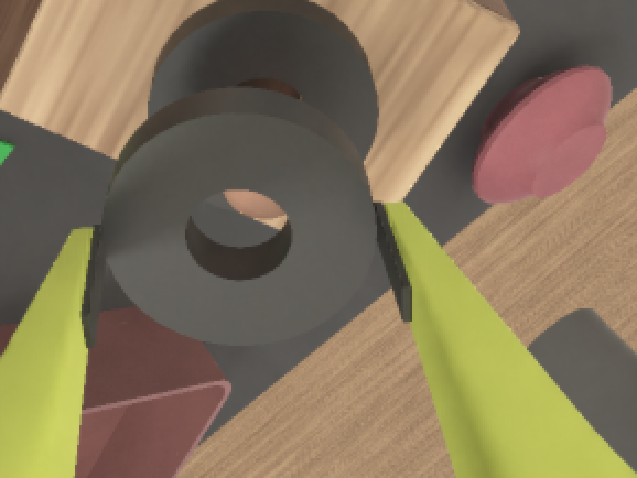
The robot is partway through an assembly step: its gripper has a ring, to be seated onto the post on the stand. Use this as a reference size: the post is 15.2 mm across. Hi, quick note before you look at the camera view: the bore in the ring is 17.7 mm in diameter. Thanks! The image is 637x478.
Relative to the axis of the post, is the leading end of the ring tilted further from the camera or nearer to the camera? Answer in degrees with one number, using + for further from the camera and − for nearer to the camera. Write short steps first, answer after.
Leading end at (239, 204)
10 mm back along its center line: (238, 235)
If it were straight, that would be at (239, 237)
The difference has a component of 1.9 px nearer to the camera
At about 4.98 px/mm, that's 1.9 / 4.98 = 0.4 mm
Its rear end leans asin(0.4 / 10) = 2° that way, so its leading end points further from the camera
Final answer: 2
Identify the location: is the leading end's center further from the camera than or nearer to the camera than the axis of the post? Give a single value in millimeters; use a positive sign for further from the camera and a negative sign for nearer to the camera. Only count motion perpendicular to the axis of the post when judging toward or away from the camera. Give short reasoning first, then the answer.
Leading end at (239, 204), post at (265, 183)
Gap along the axis ≈ 3.1 mm
Pushed straight on, it lands at (239, 195)
Its miss has a component of 11.4 px further from the camera
Scale that way ≈ 4.8 px/mm
Offset = 11.4 / 4.8 = 2.4 mm
Final answer: 2.4
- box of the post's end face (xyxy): [222, 146, 308, 219]
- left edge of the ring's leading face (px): (110, 205)
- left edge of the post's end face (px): (222, 184)
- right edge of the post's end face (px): (308, 182)
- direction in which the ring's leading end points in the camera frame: [0.04, -0.44, 0.90]
